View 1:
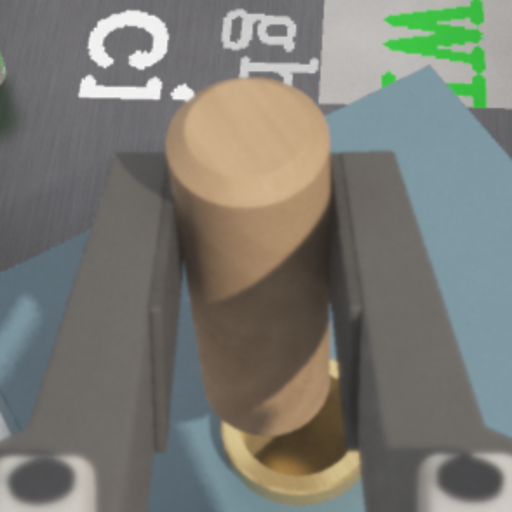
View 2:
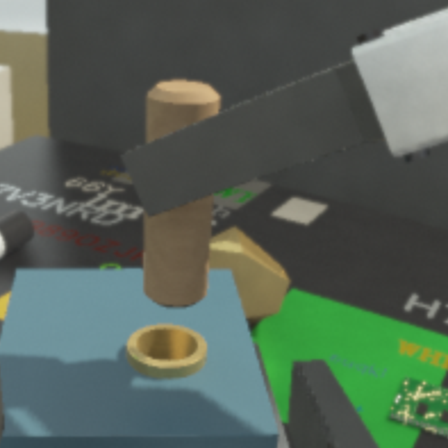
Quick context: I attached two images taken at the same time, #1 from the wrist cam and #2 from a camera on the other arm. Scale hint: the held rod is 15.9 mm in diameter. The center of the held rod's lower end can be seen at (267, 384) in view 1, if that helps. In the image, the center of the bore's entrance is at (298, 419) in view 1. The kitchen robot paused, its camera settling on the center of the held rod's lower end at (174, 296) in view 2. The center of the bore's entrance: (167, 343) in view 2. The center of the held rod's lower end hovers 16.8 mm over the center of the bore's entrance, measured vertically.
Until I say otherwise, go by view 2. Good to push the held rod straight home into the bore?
No. Shift the held rod 1.5 mm to the left and 4.8 mm away from the viewer. Then push it straight in.
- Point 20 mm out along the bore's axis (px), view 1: (295, 348)
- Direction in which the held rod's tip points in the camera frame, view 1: [0.04, 0.59, 0.80]
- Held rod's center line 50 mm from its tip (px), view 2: (183, 99)
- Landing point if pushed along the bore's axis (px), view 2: (172, 353)
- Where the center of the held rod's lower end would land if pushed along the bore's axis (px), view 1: (271, 442)
